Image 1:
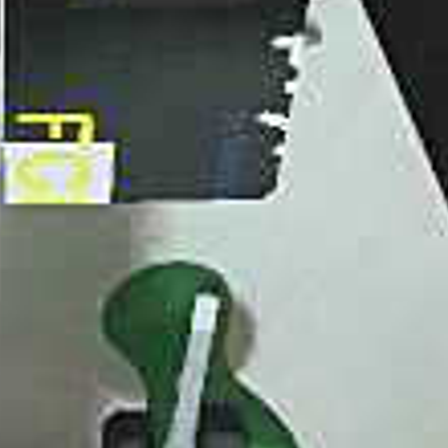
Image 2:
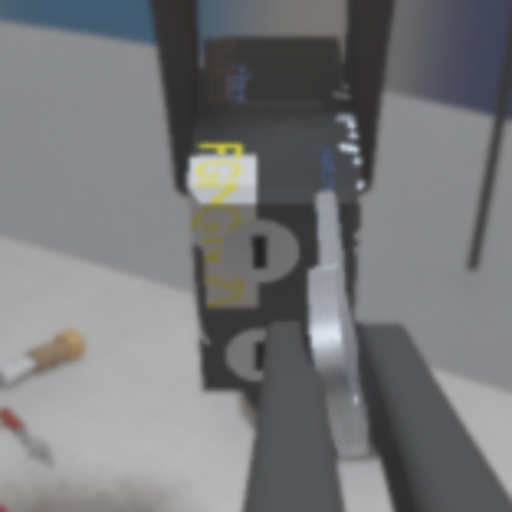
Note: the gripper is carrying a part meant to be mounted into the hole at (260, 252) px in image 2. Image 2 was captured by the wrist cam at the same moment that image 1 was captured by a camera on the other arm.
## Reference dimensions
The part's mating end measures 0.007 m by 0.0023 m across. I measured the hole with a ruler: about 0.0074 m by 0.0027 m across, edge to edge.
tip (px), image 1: (209, 288)
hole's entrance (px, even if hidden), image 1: (108, 138)
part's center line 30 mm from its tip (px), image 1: (181, 436)
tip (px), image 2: (328, 200)
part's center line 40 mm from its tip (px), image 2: (340, 381)
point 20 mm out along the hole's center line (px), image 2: (260, 331)
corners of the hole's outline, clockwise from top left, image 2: (251, 234), (268, 234), (268, 269), (252, 269)
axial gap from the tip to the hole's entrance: 8 mm
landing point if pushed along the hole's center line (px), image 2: (325, 172)
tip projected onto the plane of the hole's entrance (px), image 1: (217, 240)
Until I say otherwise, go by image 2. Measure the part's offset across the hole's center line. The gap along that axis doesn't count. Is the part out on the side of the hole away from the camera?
No
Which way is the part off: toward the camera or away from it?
Toward the camera, 15 mm.
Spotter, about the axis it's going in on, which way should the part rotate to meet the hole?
Clockwise
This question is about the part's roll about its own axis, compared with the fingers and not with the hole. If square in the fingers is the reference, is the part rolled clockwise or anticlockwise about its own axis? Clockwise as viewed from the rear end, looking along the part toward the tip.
anticlockwise
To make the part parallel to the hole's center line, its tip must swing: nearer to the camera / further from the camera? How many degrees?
nearer, 1°
